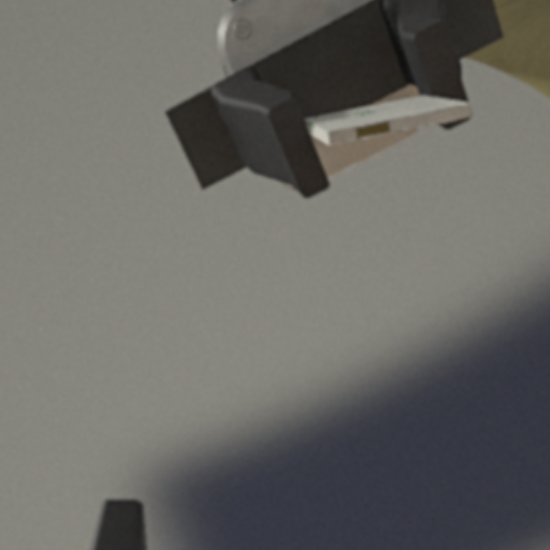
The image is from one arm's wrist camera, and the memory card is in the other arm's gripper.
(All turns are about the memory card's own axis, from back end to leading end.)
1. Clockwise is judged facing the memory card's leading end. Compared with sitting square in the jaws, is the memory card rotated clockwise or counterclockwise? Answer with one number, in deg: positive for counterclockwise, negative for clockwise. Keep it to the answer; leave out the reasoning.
-15
